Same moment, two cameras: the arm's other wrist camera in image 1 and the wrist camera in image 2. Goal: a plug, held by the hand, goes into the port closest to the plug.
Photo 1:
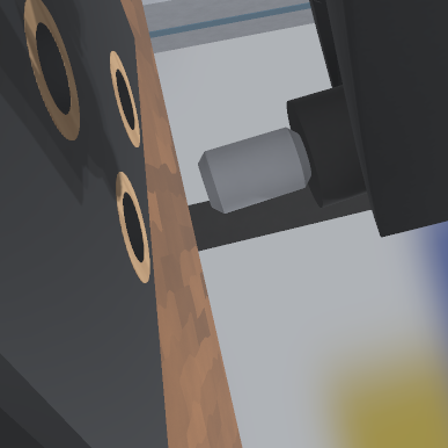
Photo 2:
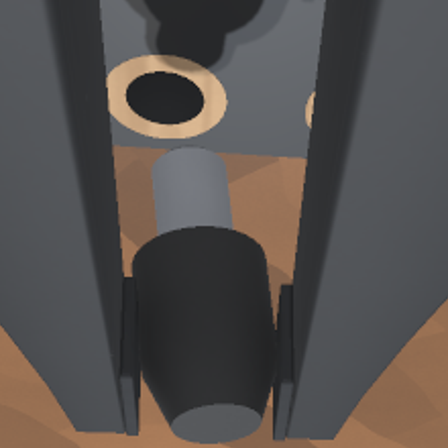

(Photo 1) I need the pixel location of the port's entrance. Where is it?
(133, 227)
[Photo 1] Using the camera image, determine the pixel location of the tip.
(204, 185)
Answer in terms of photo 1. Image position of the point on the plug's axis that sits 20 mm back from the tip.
(344, 142)
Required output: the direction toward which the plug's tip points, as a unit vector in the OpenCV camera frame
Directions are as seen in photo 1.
[-0.92, 0.30, -0.25]
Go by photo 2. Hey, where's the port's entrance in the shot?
(165, 98)
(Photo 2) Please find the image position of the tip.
(188, 161)
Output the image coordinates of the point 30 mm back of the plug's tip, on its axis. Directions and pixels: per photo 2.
(212, 390)
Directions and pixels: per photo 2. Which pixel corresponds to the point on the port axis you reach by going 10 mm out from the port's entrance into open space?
(163, 168)
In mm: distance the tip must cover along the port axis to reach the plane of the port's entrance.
9.9 mm
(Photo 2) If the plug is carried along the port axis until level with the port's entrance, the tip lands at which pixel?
(189, 91)
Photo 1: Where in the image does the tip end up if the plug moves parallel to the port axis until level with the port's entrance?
(128, 202)
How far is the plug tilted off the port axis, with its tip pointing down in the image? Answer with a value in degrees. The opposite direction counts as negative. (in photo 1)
5
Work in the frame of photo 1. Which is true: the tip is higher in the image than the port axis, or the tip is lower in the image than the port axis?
Higher
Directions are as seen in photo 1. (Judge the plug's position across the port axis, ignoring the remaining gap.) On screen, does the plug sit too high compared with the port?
Yes
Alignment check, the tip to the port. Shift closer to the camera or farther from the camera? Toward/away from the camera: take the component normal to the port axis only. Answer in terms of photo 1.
Closer
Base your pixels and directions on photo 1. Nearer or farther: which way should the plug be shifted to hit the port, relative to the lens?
Nearer
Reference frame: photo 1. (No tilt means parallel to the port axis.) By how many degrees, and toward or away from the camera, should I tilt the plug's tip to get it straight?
4 degrees, away from the camera.
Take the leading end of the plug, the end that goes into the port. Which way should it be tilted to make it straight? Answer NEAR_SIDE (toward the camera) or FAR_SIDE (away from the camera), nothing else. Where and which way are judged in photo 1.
FAR_SIDE
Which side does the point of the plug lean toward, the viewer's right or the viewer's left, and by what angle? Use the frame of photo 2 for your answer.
The viewer's left, 6°
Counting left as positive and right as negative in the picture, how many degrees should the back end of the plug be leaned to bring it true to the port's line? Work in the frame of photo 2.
6°
